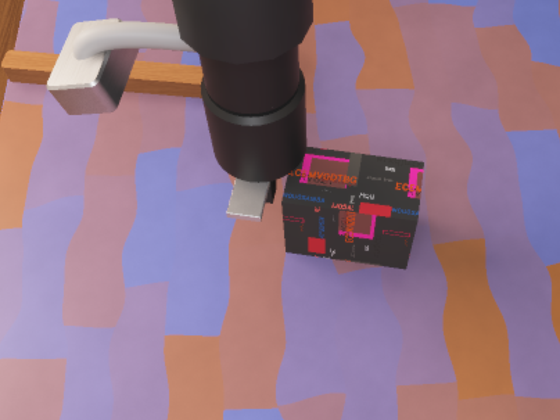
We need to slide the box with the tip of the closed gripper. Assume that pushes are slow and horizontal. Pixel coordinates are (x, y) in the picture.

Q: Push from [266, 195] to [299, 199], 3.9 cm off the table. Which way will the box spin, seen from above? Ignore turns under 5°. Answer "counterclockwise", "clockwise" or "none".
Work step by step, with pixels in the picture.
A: In the picture, it goes mostly right.
The center of mass is at [352, 209].
The push's line passes through the center of mass.
Pushing right, through the center of mass, slides it with almost no turn.
Answer: none
